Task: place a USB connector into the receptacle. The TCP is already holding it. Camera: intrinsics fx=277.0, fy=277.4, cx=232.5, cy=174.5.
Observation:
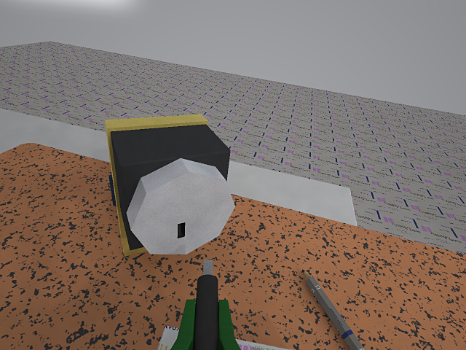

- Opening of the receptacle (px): (181, 230)
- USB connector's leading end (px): (207, 267)
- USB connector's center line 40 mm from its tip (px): (205, 345)
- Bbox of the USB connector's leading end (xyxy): [203, 259, 212, 275]
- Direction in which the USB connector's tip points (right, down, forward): [-0.06, -0.47, 0.88]
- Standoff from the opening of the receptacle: 36.1 mm
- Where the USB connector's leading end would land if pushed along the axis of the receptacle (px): (186, 222)
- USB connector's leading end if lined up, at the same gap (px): (201, 276)

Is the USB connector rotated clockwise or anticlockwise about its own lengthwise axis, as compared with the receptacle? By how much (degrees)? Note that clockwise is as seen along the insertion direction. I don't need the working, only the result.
Anticlockwise, 0.3°

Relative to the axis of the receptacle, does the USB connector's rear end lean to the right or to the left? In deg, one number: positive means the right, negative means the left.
-20.5

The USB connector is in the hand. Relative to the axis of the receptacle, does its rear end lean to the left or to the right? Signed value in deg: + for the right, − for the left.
-20.5

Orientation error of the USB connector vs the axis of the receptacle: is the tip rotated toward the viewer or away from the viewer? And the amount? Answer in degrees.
Away, 12.4°

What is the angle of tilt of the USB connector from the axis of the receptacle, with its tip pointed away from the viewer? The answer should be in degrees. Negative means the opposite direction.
+12.4

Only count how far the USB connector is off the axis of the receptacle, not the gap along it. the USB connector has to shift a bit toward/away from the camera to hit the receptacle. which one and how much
away, 4.4 mm
